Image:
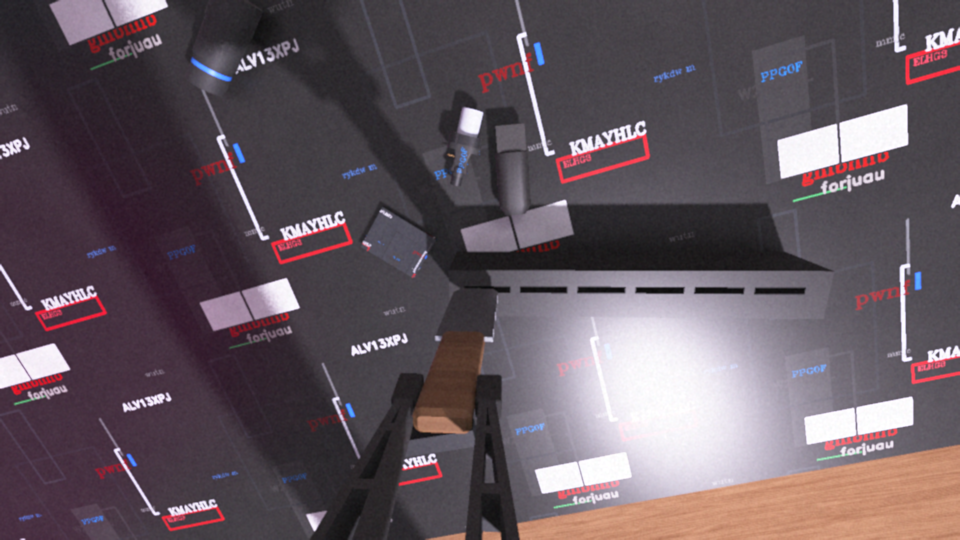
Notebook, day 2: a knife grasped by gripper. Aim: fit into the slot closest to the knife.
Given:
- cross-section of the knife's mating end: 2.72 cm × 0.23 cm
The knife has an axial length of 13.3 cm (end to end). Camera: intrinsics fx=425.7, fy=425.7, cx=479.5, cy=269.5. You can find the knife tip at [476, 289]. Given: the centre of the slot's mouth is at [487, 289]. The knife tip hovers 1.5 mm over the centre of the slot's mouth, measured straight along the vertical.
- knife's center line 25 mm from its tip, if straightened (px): [473, 304]
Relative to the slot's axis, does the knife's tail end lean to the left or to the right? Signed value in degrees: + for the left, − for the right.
1
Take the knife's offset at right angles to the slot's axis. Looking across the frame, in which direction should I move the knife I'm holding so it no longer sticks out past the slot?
To the right.
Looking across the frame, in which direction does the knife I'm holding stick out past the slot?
To the left.
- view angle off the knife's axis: 20 deg
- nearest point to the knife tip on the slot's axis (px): [487, 290]
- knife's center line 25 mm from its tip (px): [473, 304]
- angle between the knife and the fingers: 8 deg
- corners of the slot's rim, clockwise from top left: [463, 286], [510, 286], [510, 293], [464, 292]
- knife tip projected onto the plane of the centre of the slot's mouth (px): [477, 288]
